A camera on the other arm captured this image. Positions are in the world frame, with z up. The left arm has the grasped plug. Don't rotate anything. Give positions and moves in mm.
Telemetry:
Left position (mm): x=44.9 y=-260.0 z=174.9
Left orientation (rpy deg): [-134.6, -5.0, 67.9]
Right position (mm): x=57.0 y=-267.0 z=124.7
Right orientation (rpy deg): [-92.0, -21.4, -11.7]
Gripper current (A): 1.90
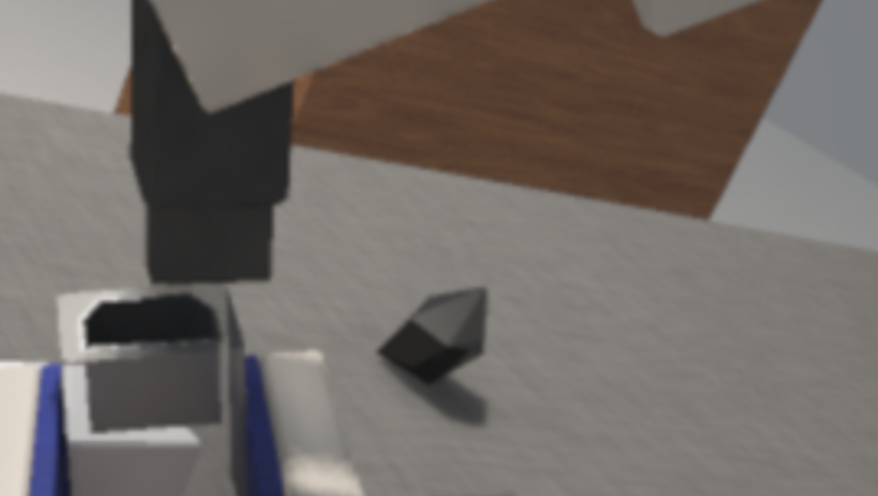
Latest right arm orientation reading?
[-92.0, -21.4, -11.7]
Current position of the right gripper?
x=57.0 y=-267.0 z=124.7
